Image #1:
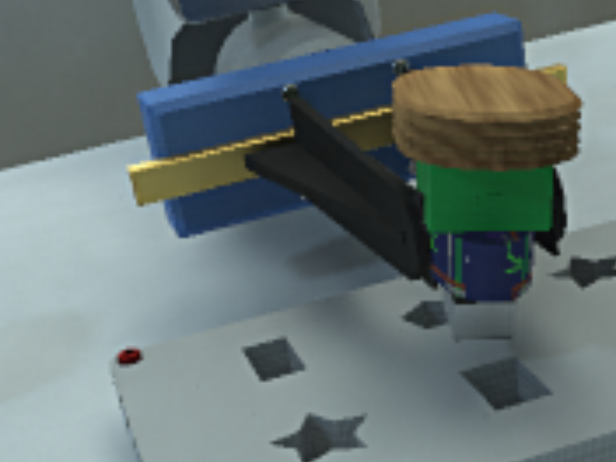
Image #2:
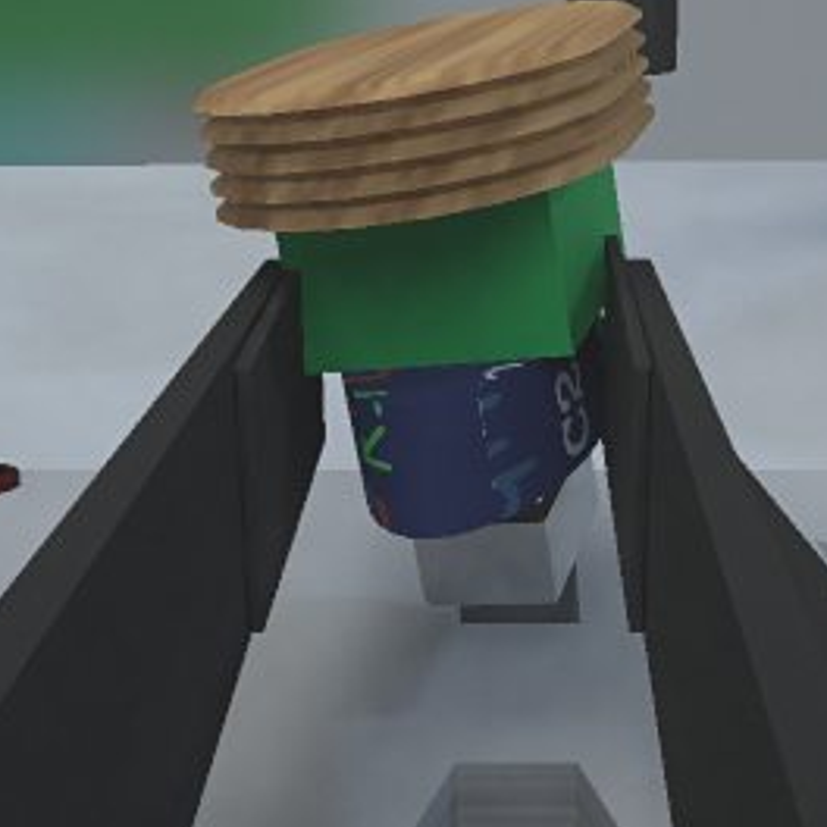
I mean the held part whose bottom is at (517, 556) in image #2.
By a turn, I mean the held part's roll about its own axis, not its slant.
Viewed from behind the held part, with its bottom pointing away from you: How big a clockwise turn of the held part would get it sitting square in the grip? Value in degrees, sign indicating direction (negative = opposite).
-14
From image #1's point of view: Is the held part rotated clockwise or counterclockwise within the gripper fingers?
clockwise
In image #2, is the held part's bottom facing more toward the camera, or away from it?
away
